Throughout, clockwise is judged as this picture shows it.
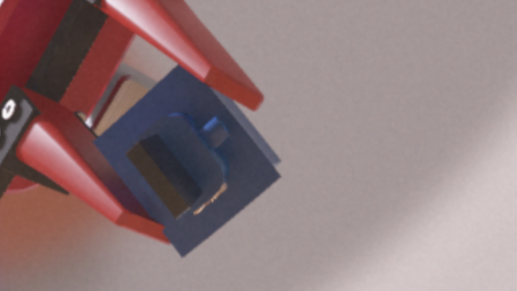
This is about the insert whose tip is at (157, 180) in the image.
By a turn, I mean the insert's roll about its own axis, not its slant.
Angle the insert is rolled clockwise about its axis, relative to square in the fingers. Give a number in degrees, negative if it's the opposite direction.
+17
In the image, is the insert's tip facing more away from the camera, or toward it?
Toward
